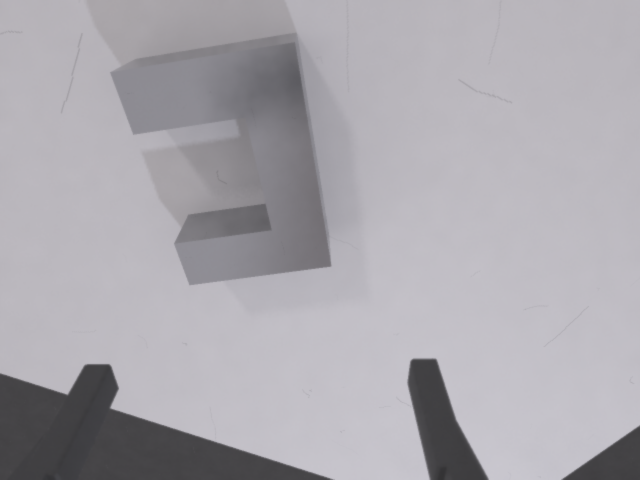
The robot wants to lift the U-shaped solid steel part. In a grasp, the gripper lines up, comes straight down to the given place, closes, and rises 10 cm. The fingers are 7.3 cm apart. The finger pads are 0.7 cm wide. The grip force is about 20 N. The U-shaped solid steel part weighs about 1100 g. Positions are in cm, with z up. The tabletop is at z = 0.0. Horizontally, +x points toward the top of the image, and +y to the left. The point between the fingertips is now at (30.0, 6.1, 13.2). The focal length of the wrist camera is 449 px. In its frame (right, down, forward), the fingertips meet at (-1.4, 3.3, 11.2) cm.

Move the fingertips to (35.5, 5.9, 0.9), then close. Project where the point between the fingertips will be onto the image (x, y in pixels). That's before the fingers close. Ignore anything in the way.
(285, 57)

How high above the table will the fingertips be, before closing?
0.9 cm

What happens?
A finger hits the U-shaped solid steel part on the way in.
